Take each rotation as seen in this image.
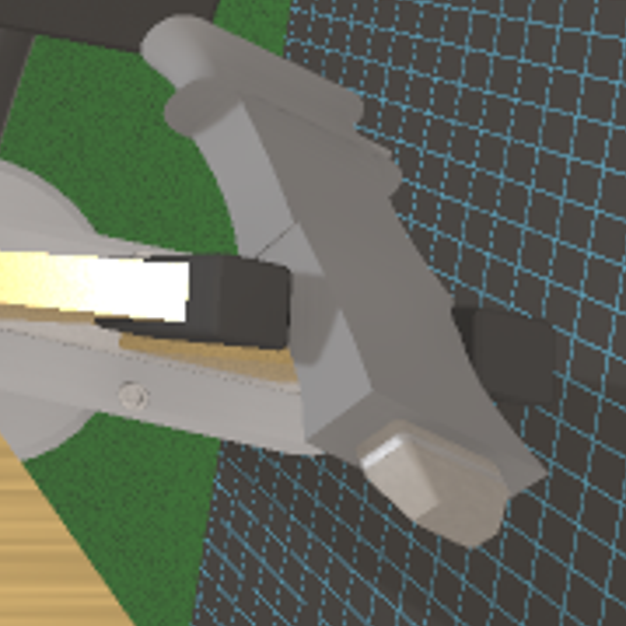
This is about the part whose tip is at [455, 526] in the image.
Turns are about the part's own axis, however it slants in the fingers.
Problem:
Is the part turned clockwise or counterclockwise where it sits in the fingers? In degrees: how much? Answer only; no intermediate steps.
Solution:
17° clockwise

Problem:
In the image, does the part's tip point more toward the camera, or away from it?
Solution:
toward
